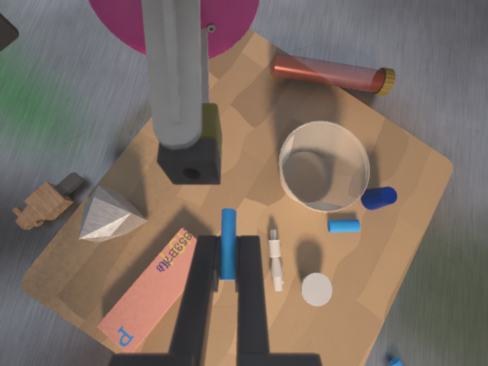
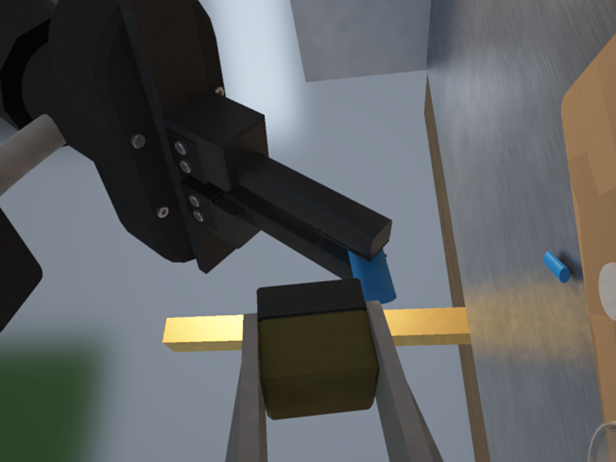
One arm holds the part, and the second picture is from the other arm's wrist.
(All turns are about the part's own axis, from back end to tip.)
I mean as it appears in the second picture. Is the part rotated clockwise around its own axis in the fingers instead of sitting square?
Yes
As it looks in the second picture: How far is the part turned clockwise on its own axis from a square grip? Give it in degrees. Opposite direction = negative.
6.1
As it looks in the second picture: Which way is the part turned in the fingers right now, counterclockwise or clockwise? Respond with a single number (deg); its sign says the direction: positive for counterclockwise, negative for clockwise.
-6.1
